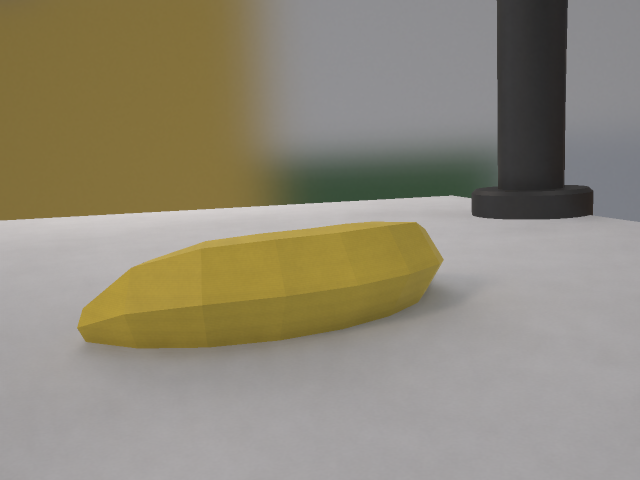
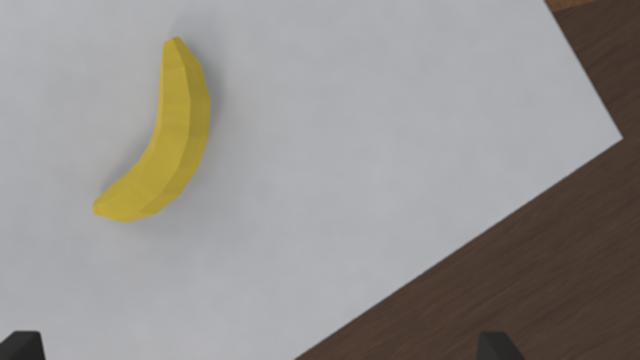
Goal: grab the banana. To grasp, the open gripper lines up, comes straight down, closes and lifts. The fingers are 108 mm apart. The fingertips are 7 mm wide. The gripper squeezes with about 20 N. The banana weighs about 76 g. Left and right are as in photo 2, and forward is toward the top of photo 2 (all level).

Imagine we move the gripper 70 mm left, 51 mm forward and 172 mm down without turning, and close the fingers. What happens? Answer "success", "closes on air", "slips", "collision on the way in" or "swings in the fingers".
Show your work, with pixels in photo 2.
Open fingertips: (97, 97) and (268, 99)
Their height above the table: 11 mm
Way in: clear.
The fingers overlap it by 17 mm from their tips.
Width at the pads: 32 mm
Once gripped, the pads press on it about 5° from head-on.
Weight: about 76 g
Center of mass: (163, 149), 36 mm horizontally from the middle of where it's gripped
The pads can hold that.
Answer: success
